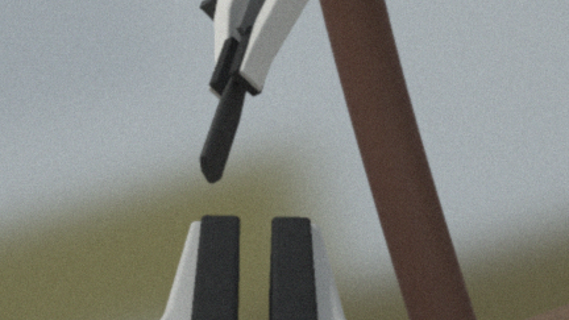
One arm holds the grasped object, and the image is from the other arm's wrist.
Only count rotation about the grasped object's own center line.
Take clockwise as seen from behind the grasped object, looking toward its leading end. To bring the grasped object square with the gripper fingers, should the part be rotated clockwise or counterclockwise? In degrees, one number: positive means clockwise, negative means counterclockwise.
22

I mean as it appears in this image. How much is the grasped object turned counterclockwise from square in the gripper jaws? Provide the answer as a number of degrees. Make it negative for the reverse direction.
-22

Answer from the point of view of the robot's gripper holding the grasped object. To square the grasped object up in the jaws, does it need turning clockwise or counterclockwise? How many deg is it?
clockwise, 22 degrees
